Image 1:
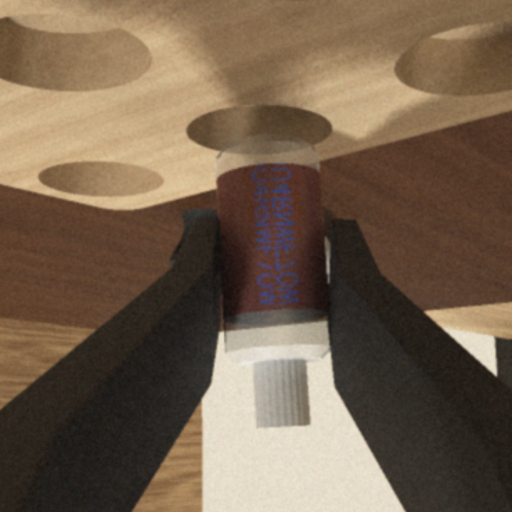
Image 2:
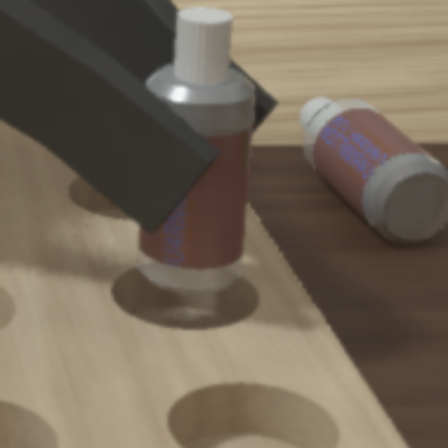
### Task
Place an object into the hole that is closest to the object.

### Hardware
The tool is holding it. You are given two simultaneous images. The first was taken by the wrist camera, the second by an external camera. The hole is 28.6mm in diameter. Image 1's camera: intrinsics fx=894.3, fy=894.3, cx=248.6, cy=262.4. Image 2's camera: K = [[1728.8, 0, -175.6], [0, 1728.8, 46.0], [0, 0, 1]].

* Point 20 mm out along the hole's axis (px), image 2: (188, 201)
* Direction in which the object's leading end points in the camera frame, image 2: [0.01, 0.95, 0.31]

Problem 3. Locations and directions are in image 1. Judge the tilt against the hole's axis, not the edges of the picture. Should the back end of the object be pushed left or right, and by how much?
Left, 2.4°
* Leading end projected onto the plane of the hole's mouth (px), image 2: (187, 291)
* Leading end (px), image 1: (266, 148)
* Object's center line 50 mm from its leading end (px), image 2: (204, 32)
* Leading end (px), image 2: (188, 276)
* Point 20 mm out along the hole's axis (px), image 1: (260, 231)
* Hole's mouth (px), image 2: (184, 294)
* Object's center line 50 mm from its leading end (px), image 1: (282, 408)
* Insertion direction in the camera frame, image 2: [0.04, 0.94, 0.34]
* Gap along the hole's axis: 3 mm
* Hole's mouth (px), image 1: (259, 131)
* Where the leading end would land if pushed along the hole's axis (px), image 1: (265, 131)
